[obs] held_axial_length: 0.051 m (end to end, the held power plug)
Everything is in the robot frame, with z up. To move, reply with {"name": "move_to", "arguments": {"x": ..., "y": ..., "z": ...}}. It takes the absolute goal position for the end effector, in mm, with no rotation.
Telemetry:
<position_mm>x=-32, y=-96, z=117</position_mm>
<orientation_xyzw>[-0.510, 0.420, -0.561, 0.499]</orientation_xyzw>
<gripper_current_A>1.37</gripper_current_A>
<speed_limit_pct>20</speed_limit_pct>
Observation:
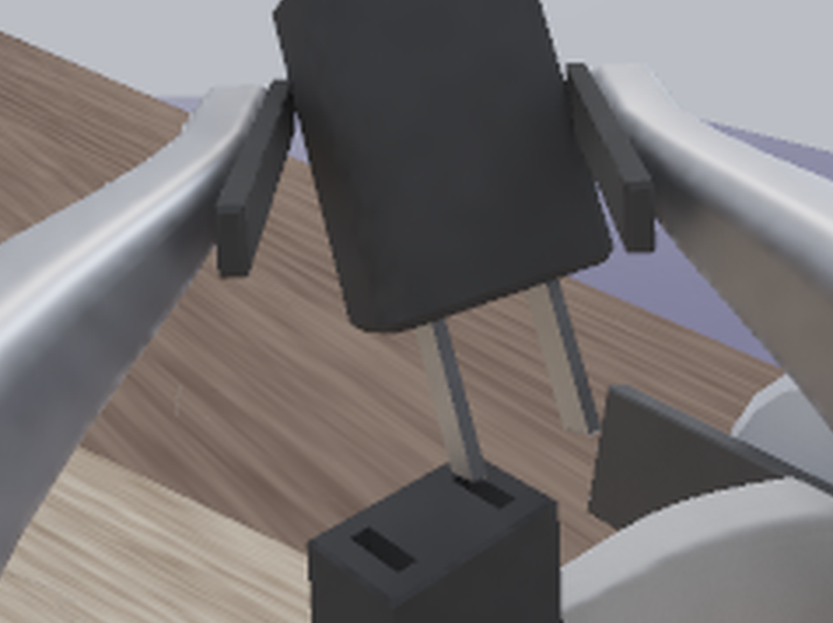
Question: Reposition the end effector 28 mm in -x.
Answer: {"name": "move_to", "arguments": {"x": -60, "y": -96, "z": 117}}
